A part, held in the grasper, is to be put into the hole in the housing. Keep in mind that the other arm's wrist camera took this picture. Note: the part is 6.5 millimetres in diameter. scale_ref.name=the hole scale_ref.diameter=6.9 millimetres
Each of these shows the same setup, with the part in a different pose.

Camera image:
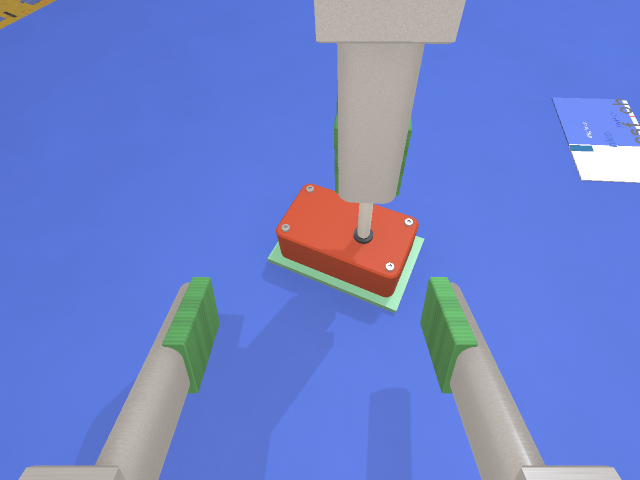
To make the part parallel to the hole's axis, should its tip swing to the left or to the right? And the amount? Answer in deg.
0°
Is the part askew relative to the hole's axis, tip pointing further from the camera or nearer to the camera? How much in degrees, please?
0°
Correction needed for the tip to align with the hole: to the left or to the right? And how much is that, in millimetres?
0.0 mm
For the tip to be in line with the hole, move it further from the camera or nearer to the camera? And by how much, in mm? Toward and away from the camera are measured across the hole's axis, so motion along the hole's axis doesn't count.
0.0 mm
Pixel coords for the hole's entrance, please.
(363, 233)

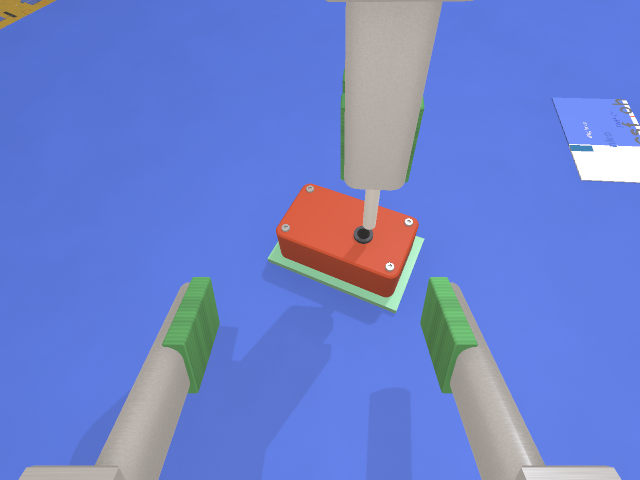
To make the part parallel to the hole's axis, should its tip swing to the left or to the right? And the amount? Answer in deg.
0°
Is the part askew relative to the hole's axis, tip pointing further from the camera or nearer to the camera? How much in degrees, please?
0°
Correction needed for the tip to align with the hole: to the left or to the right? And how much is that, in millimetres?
Left, 2.4 mm
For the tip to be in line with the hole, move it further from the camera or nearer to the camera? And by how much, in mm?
Further, 0.6 mm
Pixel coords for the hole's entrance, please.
(363, 233)

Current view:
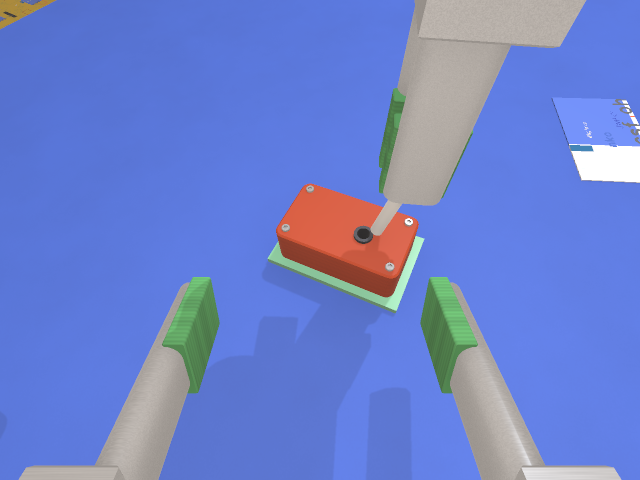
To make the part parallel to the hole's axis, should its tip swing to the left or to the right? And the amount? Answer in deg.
Right, 15°
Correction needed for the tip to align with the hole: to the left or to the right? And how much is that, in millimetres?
Left, 6.5 mm
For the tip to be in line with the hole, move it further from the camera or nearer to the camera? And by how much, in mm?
Nearer, 1.8 mm
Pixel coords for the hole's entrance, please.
(363, 233)
